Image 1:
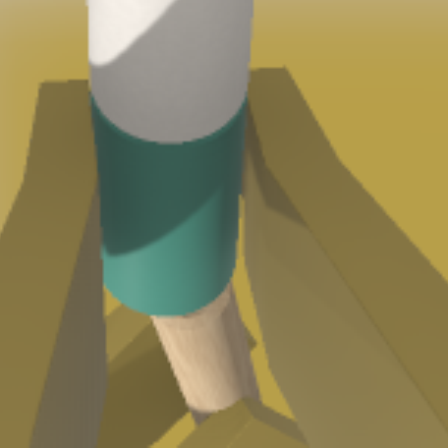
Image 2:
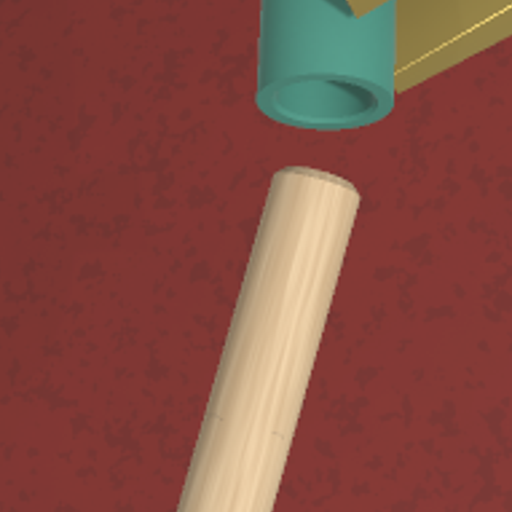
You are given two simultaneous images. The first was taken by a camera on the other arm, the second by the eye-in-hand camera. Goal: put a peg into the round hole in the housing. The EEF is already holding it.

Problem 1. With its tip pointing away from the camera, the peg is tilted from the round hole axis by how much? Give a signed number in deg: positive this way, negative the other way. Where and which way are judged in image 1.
-17
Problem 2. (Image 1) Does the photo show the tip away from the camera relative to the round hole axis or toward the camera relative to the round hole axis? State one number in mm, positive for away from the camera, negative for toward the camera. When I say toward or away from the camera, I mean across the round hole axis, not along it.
1.2
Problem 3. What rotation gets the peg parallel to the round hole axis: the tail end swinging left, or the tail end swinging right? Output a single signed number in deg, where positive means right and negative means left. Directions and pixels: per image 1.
-5
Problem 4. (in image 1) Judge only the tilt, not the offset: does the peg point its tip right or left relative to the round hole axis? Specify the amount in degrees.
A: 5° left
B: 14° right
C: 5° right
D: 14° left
A
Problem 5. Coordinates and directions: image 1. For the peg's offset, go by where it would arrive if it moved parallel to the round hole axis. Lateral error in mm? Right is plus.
2.3 mm
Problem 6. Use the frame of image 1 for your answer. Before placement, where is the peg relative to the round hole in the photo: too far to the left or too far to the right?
It's too far to the right.
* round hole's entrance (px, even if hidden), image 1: [165, 252]
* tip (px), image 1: [185, 281]
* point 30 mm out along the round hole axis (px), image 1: [162, 393]
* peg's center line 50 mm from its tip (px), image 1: [217, 377]
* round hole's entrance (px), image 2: [324, 102]
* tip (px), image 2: [319, 176]
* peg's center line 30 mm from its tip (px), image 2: [244, 440]
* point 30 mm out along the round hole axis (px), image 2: [315, 365]
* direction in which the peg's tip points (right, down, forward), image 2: [0.28, -0.95, 0.10]
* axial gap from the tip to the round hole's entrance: 7.8 mm
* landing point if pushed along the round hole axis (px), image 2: [322, 112]
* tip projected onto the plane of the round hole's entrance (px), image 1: [187, 242]
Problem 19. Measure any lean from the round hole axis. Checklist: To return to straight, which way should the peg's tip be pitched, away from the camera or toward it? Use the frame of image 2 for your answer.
The tip should be pitched 12° away from the camera.
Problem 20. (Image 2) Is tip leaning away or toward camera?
toward
